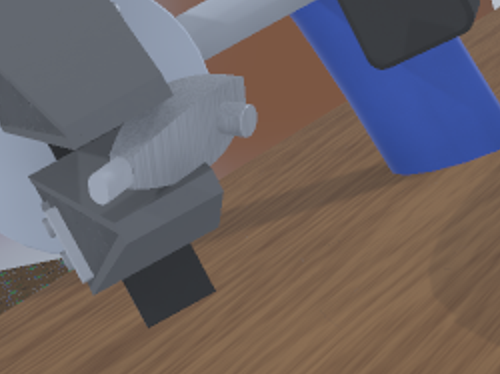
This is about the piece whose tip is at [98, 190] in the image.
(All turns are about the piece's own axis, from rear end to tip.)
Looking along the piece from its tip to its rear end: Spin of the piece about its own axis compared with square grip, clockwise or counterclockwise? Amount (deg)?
Clockwise, 27°
